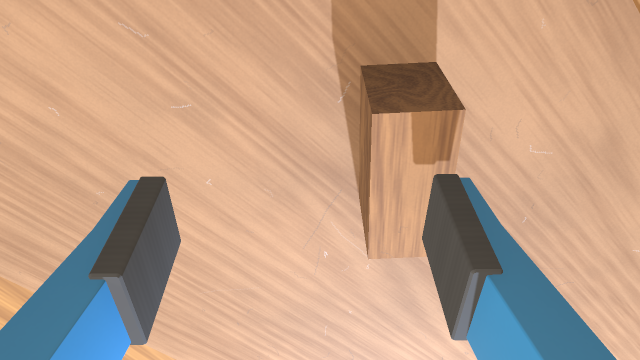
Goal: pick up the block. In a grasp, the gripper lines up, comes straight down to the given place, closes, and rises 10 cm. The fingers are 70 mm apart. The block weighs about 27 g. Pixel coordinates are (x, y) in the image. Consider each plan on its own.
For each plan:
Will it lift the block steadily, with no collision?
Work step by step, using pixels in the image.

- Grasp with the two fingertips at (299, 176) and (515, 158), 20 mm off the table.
Way in: clear.
The fingers overlap it by 14 mm from their tips.
Width at the pads: 24 mm
Once gripped, the pads press on it head-on.
Weight: about 27 g
Center of mass: (401, 162), 0 mm horizontally from the middle of where it's gripped
The pads can hold that.
Answer: Yes.

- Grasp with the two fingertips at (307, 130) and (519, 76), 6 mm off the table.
Way in: clear.
The fingers overlap it by 27 mm from their tips.
Width at the pads: 29 mm
Once gripped, the pads press on it head-on.
Weight: about 27 g
Center of mass: (401, 162), 15 mm horizontally from the middle of where it's gripped
The pads can hold that.
Answer: Yes.
